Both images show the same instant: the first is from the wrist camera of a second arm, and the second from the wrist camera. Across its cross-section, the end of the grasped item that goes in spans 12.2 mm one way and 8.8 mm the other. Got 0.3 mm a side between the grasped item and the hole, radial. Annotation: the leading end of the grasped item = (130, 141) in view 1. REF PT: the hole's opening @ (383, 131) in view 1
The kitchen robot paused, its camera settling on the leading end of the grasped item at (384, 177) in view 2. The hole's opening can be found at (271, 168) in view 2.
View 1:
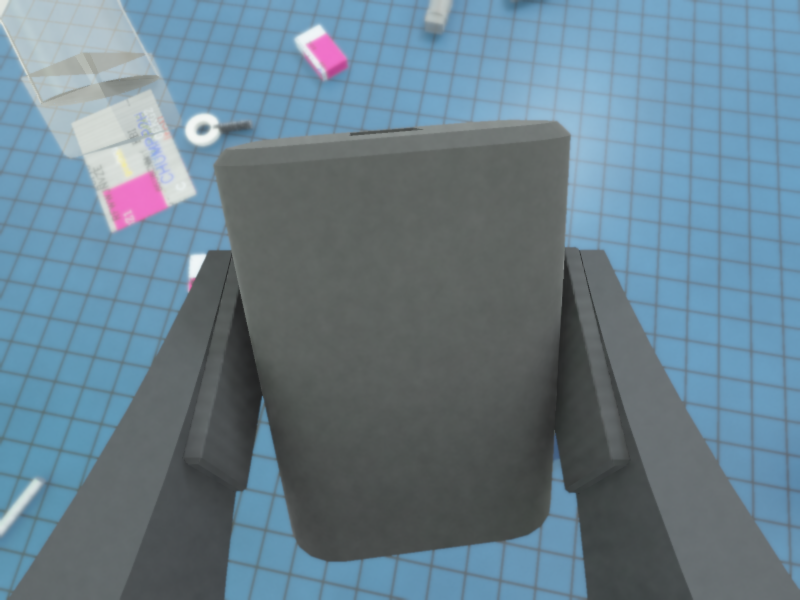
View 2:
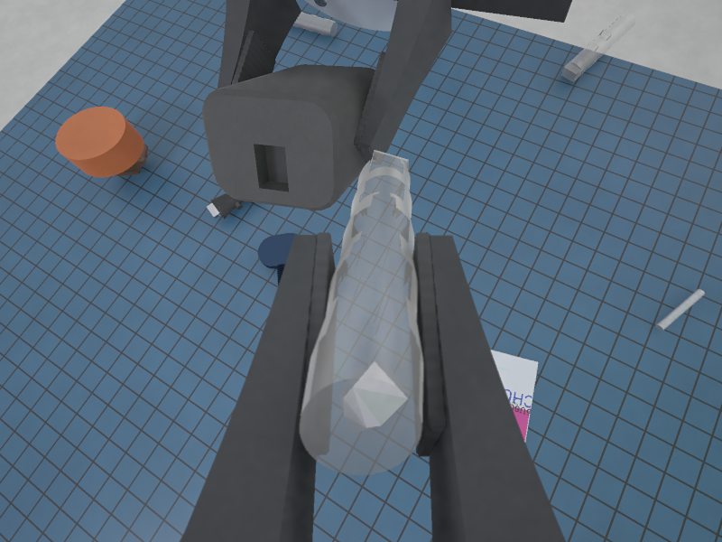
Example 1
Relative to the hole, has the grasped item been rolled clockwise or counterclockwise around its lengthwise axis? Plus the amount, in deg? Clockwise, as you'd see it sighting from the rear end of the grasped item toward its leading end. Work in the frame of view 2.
clockwise, 13.9°
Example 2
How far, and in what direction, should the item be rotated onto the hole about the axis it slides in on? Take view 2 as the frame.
13.9 degrees counterclockwise
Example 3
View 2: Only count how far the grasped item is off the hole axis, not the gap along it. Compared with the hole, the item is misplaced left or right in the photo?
Right
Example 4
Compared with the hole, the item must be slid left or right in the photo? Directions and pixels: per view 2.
Left
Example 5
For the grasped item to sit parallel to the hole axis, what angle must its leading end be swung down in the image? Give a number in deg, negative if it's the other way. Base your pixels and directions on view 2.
-2.3
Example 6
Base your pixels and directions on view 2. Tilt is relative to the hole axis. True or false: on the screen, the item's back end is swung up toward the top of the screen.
True
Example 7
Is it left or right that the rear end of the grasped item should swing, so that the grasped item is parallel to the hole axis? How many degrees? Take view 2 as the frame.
left, 12.1°
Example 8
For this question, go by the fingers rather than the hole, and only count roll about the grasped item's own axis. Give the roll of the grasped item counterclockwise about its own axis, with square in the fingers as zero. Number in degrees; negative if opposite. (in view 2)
-15.5
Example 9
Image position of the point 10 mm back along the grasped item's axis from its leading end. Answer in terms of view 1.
(86, 56)
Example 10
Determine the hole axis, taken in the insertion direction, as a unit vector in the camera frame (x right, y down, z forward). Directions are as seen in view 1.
[0.08, 0.93, 0.37]
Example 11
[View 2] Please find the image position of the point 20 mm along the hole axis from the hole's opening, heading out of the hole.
(233, 194)
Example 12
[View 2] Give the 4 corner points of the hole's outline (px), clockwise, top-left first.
(253, 143), (284, 146), (288, 191), (259, 188)
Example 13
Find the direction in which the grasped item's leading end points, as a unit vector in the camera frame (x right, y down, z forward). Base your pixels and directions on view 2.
[0.08, -0.50, 0.86]
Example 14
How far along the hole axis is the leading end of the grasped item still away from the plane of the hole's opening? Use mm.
1.4 mm
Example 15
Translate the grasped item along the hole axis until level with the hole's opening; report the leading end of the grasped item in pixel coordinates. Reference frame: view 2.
(385, 175)
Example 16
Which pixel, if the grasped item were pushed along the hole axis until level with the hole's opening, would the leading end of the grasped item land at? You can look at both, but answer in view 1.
(133, 152)
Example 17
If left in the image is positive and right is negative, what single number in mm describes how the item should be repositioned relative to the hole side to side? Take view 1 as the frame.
-32.3 mm
